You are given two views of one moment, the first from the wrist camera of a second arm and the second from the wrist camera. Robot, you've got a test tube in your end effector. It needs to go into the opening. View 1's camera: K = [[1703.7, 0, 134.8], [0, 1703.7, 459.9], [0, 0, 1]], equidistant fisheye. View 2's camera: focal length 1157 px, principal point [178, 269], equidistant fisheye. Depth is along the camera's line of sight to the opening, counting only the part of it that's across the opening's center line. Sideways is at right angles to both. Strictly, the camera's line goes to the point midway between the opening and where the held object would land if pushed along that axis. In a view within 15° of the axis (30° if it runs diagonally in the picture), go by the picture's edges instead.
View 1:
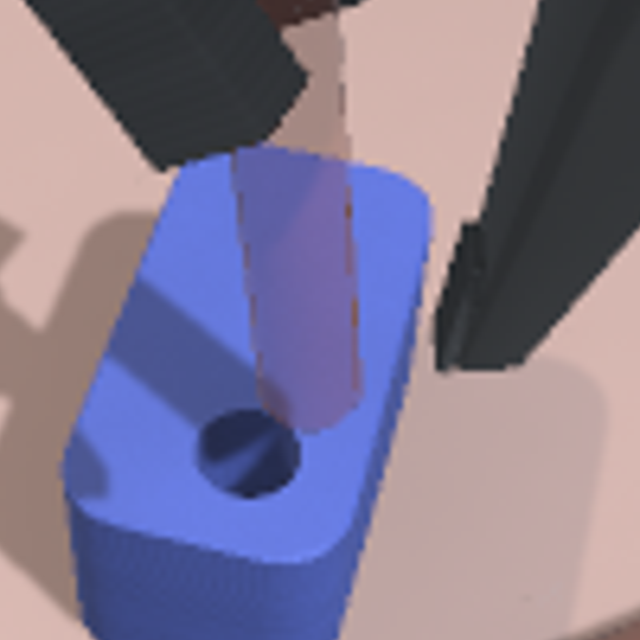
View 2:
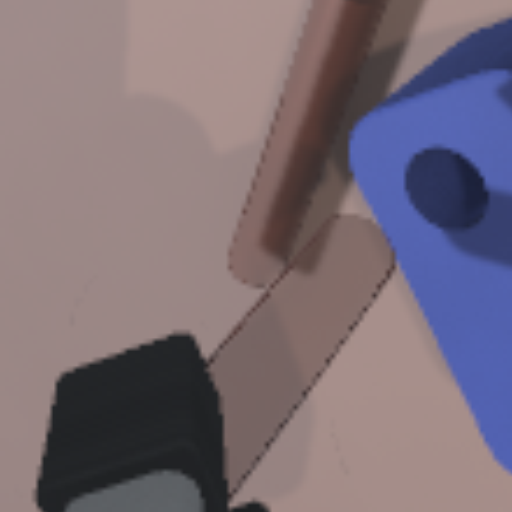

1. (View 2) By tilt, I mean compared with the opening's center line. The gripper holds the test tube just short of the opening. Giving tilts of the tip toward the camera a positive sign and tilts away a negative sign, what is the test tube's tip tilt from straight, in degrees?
-5.1°

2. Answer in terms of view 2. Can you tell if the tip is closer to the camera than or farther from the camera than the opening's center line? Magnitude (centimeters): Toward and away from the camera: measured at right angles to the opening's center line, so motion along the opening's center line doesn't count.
0.75 cm farther

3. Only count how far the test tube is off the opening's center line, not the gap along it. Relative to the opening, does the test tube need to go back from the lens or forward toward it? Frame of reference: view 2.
Forward toward the lens, 7.5 mm.

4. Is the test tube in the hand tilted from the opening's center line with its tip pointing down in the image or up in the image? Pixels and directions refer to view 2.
Up
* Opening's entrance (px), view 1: [248, 453]
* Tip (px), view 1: [311, 395]
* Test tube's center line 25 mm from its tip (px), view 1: [298, 256]
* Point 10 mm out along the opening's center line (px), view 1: [249, 410]
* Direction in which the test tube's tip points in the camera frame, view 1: [0.13, 0.63, 0.77]
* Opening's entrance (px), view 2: [445, 189]
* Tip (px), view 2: [358, 248]
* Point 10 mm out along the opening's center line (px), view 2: [417, 218]
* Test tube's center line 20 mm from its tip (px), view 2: [303, 319]
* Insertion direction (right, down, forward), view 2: [0.60, -0.48, 0.64]
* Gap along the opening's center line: 1.60 cm
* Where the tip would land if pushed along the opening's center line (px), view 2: [406, 201]
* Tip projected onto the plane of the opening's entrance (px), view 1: [305, 465]

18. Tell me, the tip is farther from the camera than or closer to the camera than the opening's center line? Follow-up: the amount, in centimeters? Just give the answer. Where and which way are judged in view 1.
0.16 cm closer

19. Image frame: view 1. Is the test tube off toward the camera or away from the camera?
toward the camera

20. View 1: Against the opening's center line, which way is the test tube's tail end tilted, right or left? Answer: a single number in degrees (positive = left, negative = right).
6.0

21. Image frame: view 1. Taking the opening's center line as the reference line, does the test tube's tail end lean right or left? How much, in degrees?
6.0° left

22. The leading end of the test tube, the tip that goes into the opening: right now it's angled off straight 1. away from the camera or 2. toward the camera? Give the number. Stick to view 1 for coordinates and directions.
2
